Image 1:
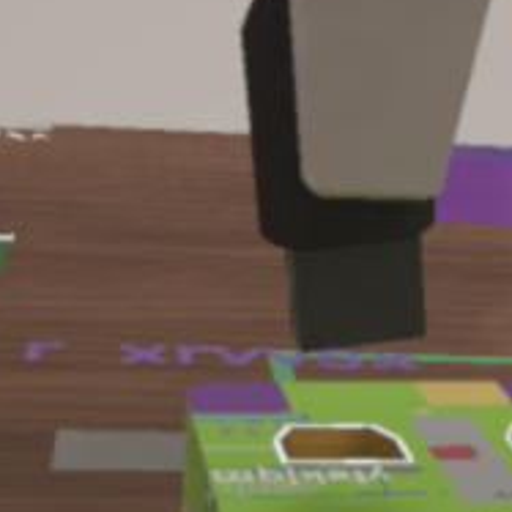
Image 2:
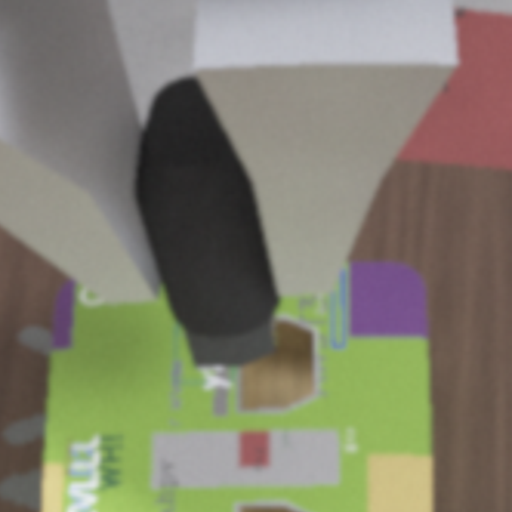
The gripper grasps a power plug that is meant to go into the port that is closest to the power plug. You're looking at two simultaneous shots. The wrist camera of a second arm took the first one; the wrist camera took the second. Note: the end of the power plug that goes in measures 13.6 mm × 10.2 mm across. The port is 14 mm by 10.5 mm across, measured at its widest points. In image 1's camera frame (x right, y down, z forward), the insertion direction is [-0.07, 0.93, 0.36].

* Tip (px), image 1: x=354, y=331
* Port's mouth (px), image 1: x=339, y=443
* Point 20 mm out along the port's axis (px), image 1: x=351, y=275
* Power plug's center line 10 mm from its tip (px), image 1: x=348, y=242
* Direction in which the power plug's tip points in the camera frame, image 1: [0.06, 0.92, 0.39]
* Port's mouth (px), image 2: x=277, y=363
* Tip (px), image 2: x=236, y=322
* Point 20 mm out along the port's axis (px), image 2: x=266, y=305
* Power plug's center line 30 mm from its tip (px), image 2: x=206, y=174
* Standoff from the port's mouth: 14.9 mm
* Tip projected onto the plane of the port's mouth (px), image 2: x=247, y=363
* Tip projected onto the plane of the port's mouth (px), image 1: x=345, y=457

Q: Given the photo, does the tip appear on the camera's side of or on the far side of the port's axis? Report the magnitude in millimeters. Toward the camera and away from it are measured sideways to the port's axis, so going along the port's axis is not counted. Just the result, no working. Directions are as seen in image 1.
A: Camera's side, 4.2 mm

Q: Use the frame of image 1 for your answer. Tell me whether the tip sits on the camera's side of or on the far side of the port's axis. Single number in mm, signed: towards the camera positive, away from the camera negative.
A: 4.2

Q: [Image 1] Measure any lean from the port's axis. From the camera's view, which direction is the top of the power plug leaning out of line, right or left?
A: Left

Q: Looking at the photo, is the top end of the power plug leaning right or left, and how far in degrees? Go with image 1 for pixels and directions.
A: Left, 8°

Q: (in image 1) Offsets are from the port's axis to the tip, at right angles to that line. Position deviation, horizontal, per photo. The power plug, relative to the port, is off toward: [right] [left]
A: Right
